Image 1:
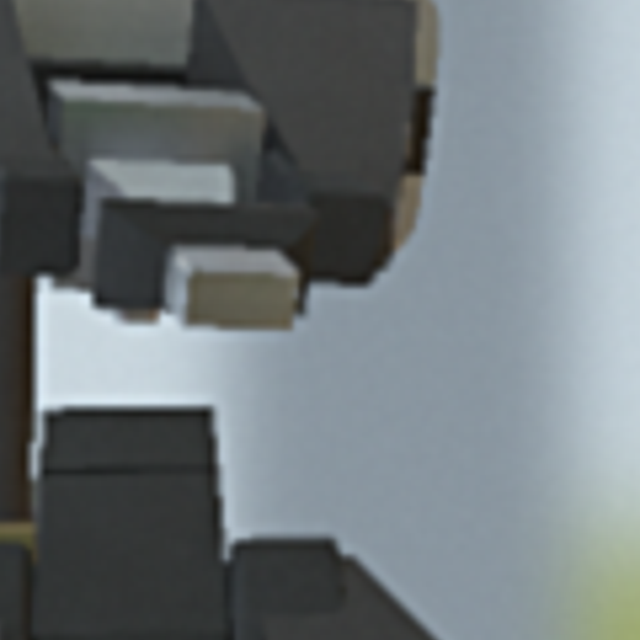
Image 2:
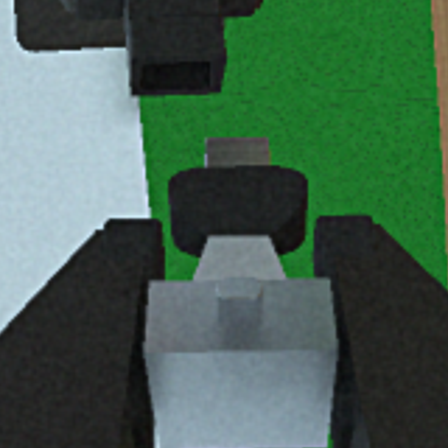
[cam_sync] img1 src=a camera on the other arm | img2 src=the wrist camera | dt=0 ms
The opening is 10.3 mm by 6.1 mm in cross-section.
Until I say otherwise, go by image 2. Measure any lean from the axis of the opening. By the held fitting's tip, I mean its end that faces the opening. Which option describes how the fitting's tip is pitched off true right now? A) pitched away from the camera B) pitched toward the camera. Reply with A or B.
A

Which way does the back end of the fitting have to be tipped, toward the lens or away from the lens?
Away from the lens

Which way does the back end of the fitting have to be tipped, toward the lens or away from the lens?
Away from the lens

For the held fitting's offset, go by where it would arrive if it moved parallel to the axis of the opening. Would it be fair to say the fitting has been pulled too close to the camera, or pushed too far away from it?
pushed

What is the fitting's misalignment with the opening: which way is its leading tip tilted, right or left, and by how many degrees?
Right, 6 degrees

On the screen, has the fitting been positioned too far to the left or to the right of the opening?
It has been positioned too far to the right.

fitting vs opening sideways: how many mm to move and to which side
6.8 mm, left

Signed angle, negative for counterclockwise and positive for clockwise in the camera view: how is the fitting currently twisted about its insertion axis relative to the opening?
-7°

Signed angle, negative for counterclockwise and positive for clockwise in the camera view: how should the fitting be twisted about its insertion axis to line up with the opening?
7°

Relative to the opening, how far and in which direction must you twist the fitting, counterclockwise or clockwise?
Twist it 7° clockwise.
